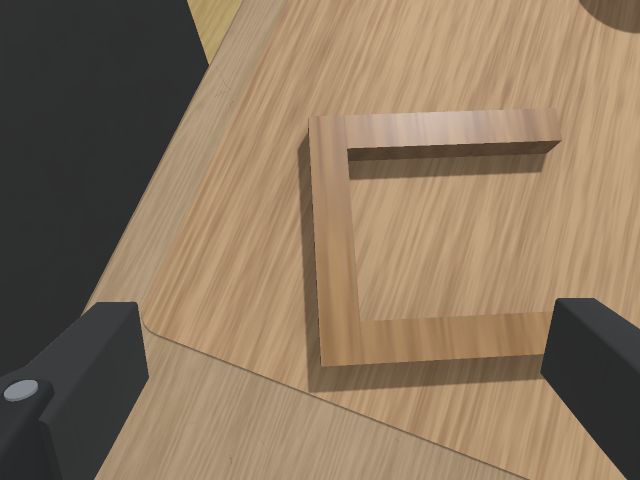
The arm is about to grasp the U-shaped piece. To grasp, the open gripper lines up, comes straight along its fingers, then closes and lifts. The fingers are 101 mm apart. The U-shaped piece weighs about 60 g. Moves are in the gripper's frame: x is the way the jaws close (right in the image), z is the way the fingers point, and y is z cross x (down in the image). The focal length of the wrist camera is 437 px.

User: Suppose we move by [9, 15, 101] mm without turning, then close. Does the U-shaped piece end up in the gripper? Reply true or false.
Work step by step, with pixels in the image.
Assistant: Open fingertips: [240, 248] and [451, 247]
Their height above the table: 14 mm
Way in: clear.
The fingers overlap it by 10 mm from their tips.
Width at the pads: 19 mm
Once gripped, the pads press on it head-on.
Weight: about 60 g
Center of mass: [416, 231]
The pads can hold that.
Answer: true
